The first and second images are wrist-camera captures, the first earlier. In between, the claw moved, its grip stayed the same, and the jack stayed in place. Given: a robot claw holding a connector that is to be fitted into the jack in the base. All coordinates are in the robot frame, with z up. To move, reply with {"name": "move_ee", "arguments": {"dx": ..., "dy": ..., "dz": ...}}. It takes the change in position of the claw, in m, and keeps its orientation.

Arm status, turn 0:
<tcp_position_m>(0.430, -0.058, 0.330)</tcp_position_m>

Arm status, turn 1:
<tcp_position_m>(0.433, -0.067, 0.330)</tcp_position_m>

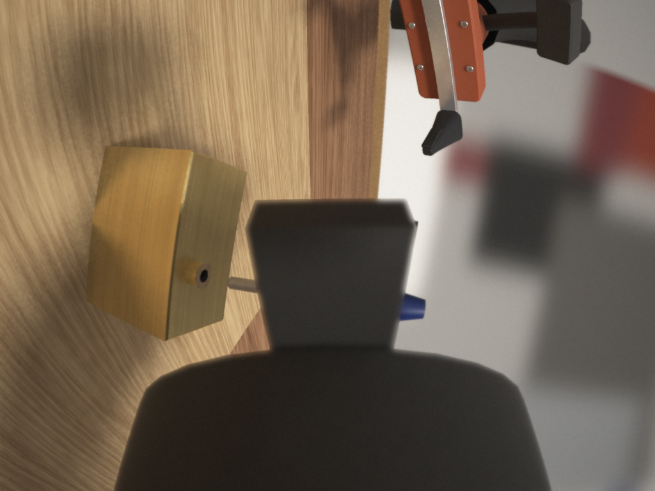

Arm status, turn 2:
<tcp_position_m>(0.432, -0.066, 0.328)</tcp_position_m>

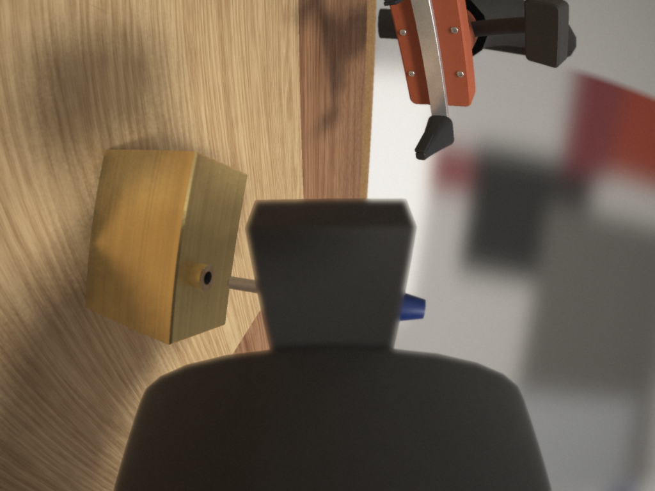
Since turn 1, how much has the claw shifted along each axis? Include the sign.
(-0.001, 0.001, -0.002)
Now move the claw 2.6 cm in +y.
{"name": "move_ee", "arguments": {"dx": 0.000, "dy": 0.026, "dz": 0.000}}
